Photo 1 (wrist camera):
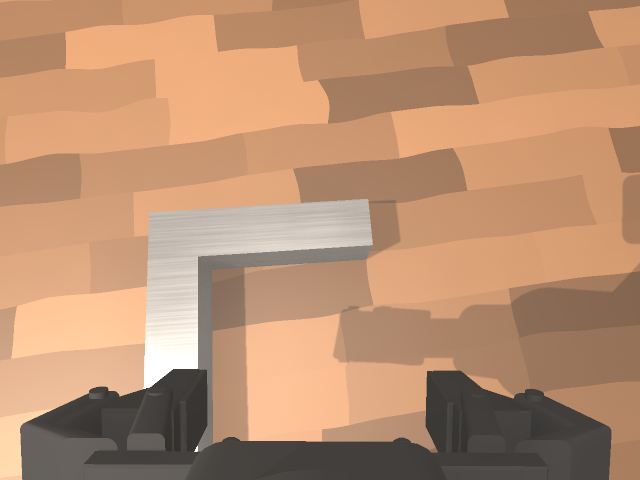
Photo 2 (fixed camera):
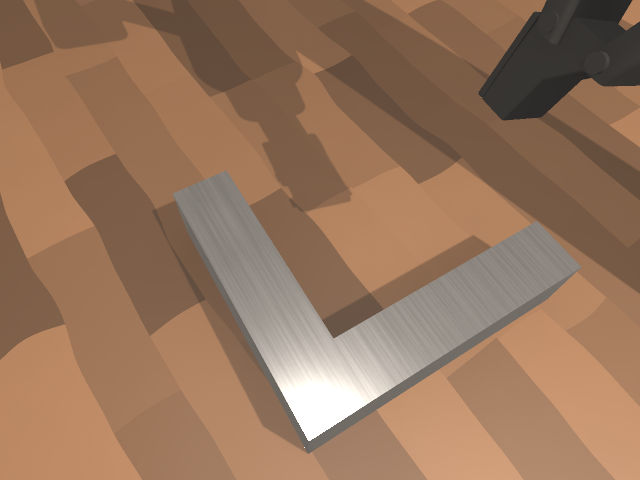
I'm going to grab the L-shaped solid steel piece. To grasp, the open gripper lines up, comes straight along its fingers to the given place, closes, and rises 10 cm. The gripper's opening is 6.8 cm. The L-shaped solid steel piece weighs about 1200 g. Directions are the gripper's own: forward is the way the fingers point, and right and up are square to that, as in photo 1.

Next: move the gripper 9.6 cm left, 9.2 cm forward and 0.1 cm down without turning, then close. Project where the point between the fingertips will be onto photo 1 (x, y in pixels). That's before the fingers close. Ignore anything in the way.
[128, 324]

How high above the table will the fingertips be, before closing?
1.1 cm

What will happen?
A finger hits the L-shaped solid steel piece on the way in.
